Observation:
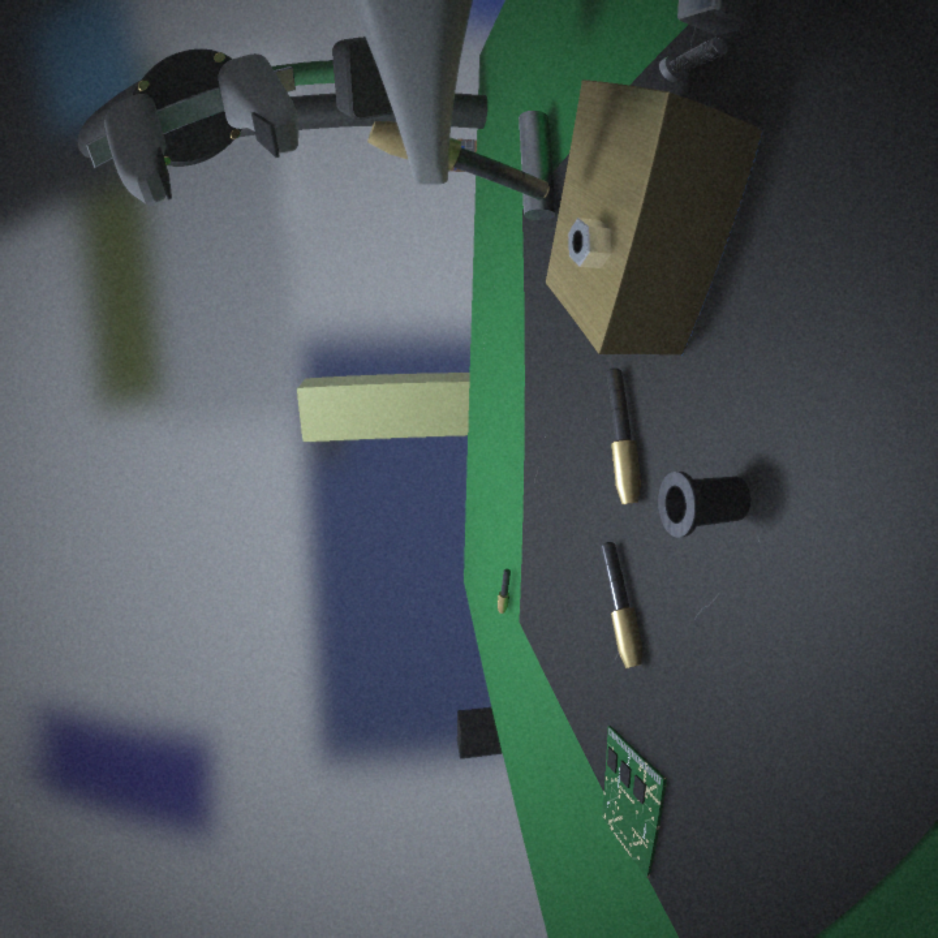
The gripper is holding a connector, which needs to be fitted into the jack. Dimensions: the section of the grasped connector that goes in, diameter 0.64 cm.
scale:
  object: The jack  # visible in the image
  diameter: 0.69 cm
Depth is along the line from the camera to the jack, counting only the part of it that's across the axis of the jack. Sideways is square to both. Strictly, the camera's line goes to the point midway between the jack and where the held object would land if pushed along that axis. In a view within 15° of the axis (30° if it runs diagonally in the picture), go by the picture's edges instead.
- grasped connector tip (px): (544, 191)
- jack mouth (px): (577, 241)
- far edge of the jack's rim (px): (572, 240)
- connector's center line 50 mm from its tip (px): (383, 134)
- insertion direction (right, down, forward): [0.97, -0.10, 0.20]
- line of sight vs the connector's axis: 64°
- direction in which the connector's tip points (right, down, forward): [0.89, 0.09, 0.44]
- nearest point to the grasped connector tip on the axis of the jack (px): (563, 240)
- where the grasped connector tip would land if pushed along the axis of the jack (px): (558, 193)
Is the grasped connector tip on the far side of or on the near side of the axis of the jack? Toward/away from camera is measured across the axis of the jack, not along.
far side
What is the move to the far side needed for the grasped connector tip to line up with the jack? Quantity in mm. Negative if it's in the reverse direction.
-16
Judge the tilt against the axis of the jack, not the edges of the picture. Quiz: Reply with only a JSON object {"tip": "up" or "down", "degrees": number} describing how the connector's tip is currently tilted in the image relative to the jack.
{"tip": "down", "degrees": 17}
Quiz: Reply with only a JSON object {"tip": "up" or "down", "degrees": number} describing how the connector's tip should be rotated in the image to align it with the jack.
{"tip": "up", "degrees": 17}
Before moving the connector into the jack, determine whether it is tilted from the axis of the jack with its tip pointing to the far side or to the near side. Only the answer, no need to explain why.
far side
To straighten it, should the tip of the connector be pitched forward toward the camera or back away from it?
The tip should be pitched forward toward the camera.
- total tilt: 18°
